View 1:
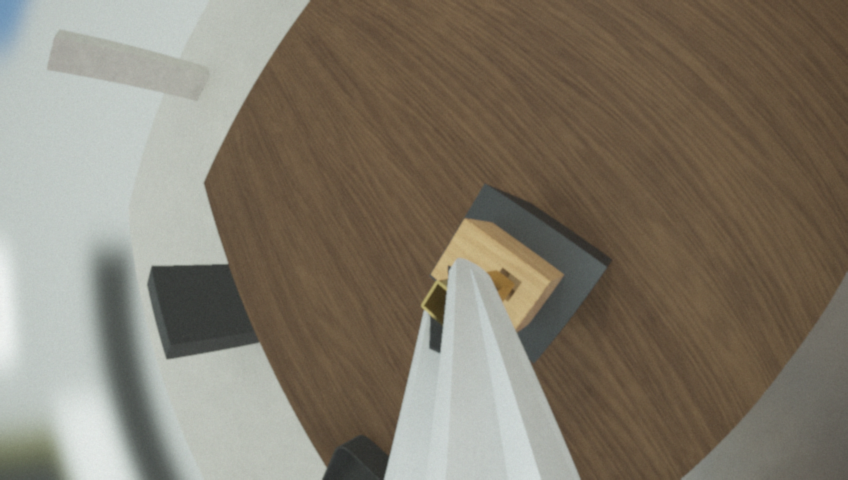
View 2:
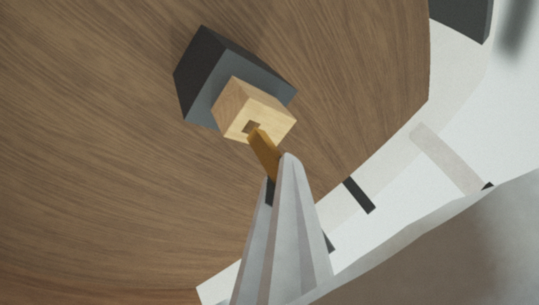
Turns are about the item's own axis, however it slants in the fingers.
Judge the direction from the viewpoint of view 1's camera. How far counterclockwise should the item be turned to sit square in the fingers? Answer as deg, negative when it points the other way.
0.0
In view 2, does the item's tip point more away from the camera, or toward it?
away
